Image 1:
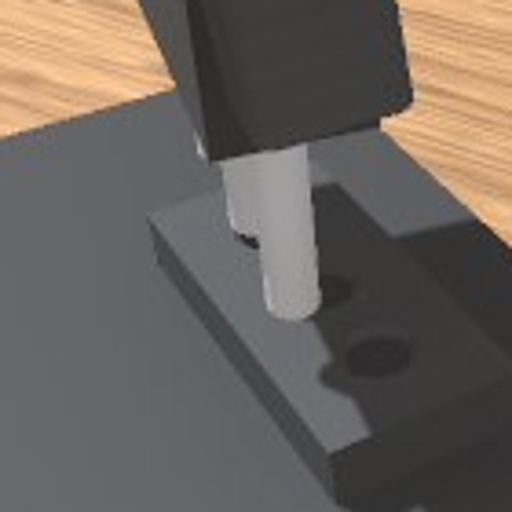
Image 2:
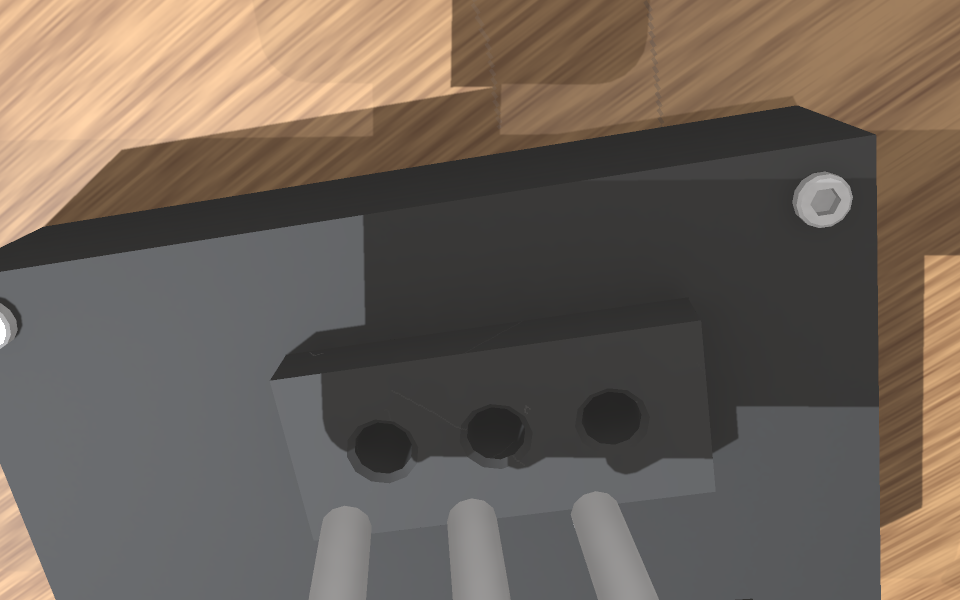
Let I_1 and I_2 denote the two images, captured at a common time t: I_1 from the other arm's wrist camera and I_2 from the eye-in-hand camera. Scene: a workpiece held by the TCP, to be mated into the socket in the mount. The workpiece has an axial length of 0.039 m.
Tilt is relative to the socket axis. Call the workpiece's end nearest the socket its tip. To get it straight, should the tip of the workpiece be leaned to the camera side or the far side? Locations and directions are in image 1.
Lean it 6° to the camera side.
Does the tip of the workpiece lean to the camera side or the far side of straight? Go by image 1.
It leans to the far side, by 6°.
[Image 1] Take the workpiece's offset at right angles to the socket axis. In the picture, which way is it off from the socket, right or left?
left
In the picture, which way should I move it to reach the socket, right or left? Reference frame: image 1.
right
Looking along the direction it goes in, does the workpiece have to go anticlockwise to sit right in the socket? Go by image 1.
Yes
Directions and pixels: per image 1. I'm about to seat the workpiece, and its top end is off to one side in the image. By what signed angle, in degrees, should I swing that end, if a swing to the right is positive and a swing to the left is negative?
-3°
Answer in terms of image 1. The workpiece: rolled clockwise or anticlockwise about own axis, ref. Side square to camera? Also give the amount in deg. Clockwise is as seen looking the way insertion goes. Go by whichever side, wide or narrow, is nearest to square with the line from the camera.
anticlockwise, 11°
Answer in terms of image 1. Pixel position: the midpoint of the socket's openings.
(320, 286)
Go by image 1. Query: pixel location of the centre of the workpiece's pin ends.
(255, 220)
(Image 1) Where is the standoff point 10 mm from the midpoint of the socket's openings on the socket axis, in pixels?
(307, 201)
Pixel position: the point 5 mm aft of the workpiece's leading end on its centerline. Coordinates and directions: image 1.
(250, 178)
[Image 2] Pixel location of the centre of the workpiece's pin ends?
(472, 520)
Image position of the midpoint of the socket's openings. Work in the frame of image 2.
(495, 437)
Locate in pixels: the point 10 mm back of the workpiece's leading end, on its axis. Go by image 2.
(480, 586)
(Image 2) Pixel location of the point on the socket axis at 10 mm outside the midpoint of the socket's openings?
(494, 490)
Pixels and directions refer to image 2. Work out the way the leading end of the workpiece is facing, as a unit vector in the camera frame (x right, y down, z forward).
[-0.08, -0.31, 0.95]
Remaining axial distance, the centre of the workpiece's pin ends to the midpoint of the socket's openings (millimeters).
7.9 mm
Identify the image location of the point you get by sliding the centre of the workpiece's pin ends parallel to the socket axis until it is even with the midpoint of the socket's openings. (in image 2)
(475, 476)
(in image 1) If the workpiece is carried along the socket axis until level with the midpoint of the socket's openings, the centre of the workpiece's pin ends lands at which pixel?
(267, 286)
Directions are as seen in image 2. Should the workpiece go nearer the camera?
Yes
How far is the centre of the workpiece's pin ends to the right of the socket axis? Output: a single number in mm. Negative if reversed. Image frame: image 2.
-1.9
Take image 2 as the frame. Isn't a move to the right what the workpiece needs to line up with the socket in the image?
Yes
